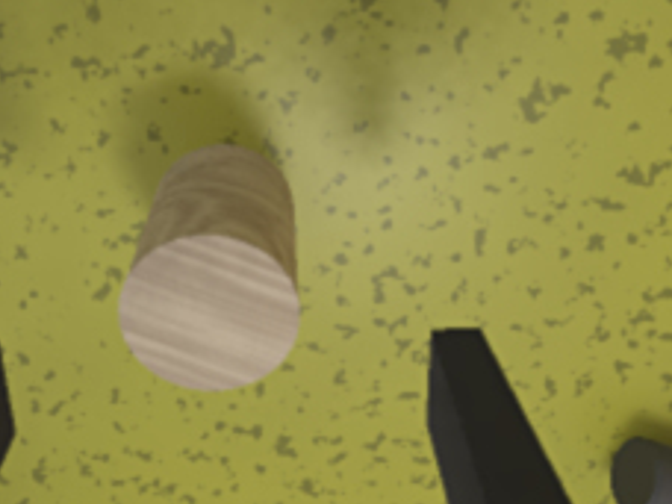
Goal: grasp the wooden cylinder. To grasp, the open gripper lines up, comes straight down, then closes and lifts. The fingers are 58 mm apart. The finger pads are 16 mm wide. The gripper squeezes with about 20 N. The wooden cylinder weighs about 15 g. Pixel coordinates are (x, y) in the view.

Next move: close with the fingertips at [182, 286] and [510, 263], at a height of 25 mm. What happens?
A finger hits the wooden cylinder on the way in.
